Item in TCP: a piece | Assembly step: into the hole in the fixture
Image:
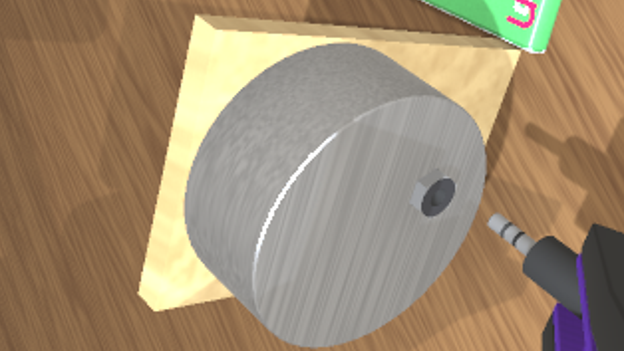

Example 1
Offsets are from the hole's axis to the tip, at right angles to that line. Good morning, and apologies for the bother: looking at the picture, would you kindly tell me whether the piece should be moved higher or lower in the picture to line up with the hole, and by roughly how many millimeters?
Lower, by 3.2 mm
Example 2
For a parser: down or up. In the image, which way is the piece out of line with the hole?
up
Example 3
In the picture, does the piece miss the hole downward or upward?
It misses upward in the picture.
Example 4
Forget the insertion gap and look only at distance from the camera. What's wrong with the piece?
Too far from the camera.
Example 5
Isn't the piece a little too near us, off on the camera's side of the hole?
No
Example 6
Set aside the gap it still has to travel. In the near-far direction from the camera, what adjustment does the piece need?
Move it nearer the camera.
